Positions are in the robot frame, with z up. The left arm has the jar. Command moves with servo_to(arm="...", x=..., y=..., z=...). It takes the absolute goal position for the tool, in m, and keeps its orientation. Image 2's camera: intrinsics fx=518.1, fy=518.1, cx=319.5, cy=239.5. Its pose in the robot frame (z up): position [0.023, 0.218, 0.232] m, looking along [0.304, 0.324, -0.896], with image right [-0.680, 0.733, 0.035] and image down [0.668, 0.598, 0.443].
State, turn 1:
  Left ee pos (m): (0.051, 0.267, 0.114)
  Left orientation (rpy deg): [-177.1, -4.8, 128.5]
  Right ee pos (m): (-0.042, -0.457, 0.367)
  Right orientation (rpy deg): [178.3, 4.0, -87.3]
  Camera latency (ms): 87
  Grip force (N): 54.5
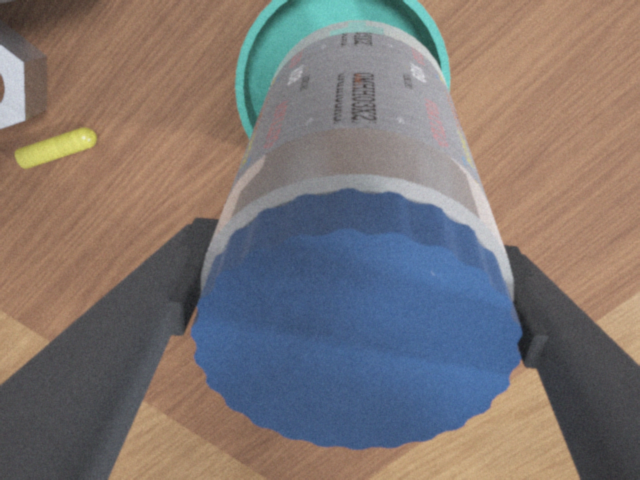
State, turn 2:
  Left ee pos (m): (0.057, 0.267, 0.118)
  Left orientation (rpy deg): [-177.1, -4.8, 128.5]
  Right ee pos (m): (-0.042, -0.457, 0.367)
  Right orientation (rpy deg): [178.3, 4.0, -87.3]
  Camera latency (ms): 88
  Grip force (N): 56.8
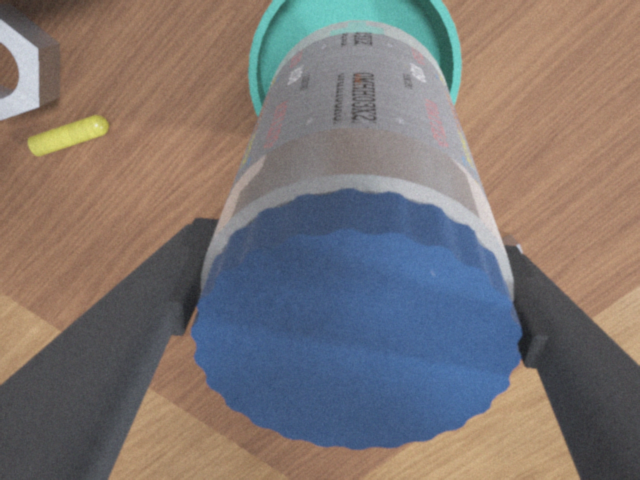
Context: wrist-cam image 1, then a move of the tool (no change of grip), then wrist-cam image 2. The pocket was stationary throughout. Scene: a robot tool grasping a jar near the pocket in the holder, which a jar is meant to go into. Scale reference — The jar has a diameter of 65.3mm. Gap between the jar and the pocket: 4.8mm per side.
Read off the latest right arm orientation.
[178.3, 4.0, -87.3]
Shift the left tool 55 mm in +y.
servo_to(arm="left", x=0.057, y=0.322, z=0.118)
